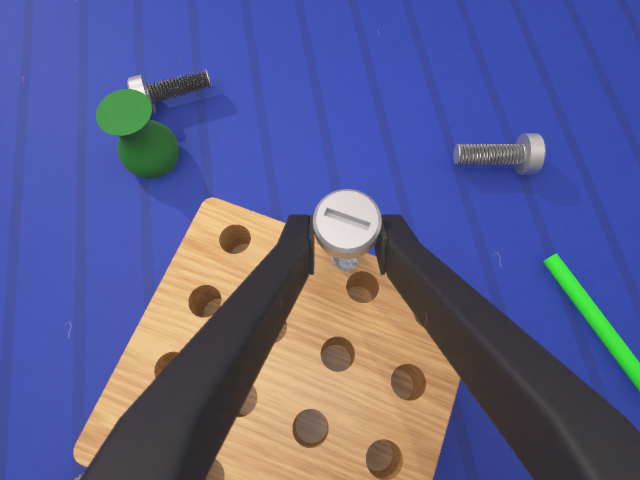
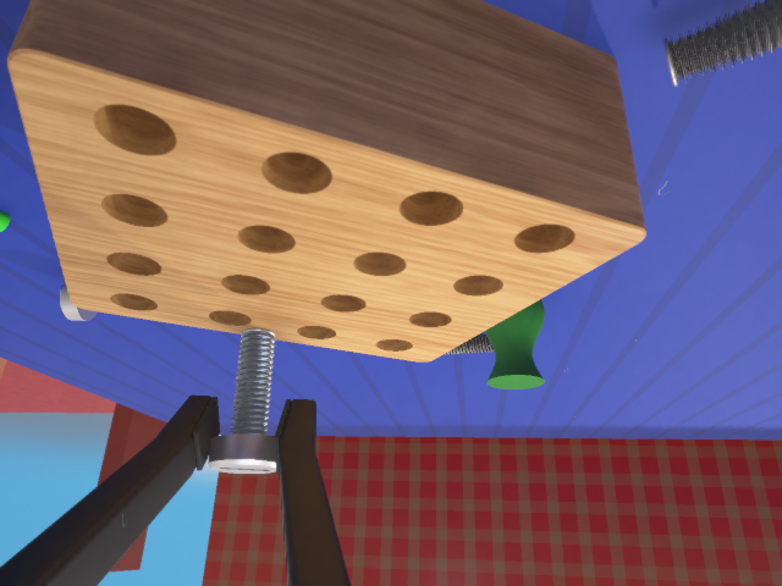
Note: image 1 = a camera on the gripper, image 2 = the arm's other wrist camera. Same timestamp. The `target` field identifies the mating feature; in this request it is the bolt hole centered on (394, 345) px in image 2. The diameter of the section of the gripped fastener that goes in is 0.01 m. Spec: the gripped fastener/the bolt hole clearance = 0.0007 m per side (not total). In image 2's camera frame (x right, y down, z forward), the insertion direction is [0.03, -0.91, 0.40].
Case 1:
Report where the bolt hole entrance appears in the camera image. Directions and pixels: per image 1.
[235, 238]

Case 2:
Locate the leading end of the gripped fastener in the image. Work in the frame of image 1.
[345, 257]

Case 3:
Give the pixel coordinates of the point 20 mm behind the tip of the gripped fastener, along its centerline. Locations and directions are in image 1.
[346, 239]

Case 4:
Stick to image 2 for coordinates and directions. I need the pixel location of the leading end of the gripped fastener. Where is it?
[258, 333]

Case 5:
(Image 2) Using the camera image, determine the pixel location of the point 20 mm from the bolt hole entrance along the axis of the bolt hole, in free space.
[392, 411]

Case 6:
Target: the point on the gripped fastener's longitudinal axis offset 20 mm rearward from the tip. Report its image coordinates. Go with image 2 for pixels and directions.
[251, 401]

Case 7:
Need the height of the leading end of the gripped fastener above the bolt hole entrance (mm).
0.4 mm

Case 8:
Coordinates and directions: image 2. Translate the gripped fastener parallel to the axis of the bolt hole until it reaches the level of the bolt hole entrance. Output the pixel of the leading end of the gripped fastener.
[258, 332]

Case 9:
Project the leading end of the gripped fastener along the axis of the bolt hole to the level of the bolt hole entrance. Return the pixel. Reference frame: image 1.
[345, 257]

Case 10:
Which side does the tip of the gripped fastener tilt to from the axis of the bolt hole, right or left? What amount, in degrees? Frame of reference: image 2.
left, 2°

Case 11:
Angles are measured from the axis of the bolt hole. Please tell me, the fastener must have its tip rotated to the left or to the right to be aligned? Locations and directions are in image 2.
To the right.

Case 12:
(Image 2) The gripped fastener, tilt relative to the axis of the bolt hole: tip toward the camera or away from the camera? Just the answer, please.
away

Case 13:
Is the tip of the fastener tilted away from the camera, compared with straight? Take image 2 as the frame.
Yes

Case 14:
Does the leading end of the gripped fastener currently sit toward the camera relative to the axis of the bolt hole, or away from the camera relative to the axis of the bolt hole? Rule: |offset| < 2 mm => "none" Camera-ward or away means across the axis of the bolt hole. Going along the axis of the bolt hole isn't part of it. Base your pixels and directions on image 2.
toward

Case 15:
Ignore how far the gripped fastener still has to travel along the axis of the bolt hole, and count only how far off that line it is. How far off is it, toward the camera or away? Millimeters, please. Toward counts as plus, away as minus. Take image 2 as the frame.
+3.0 mm
